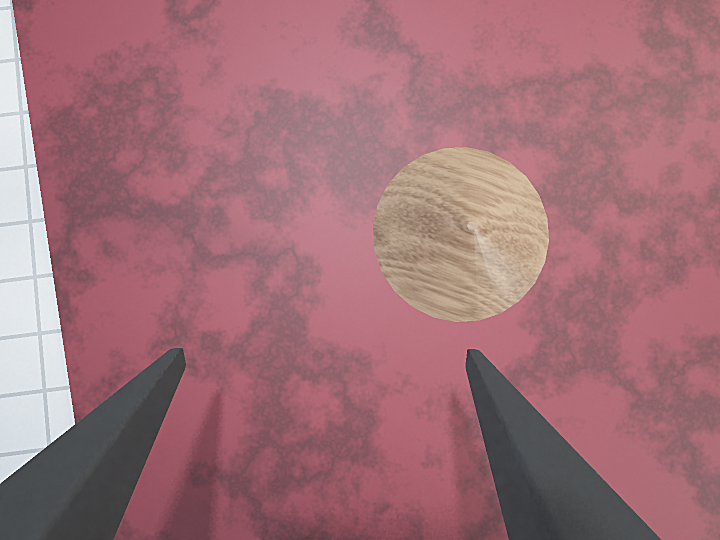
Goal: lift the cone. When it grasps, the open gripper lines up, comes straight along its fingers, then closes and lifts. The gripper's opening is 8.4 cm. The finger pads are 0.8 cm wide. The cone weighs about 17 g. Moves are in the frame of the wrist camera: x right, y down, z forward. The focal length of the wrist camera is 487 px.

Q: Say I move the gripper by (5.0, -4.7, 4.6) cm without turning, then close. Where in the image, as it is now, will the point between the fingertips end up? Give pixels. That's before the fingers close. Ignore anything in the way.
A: (462, 216)

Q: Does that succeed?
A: No
